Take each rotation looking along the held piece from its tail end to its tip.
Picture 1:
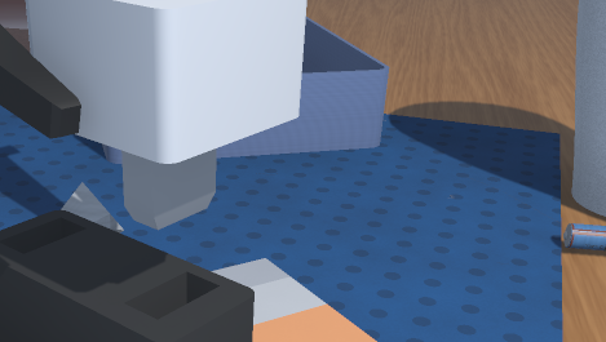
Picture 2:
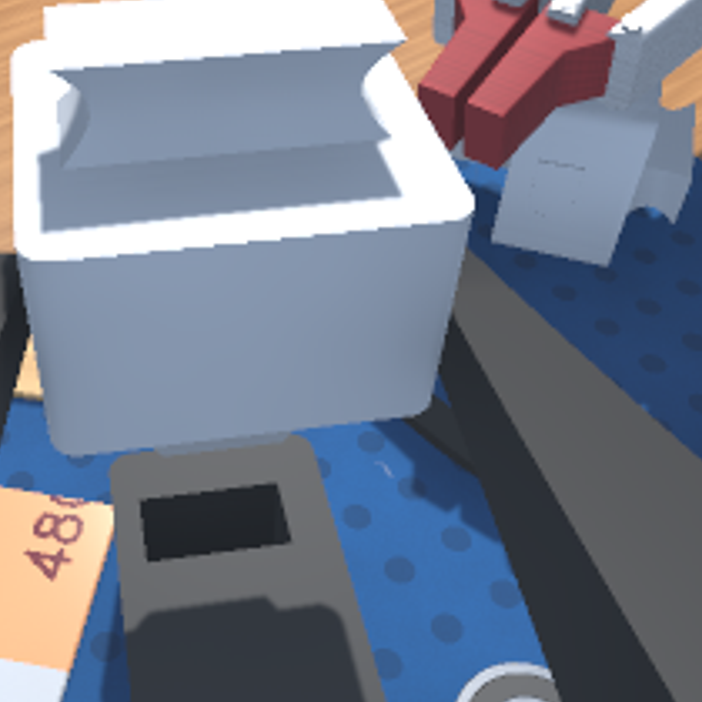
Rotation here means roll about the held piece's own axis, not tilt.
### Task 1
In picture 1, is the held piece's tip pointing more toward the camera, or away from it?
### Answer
away
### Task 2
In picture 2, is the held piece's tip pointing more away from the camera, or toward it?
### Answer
away
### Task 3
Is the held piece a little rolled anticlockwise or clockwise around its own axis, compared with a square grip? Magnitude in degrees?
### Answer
anticlockwise, 8°
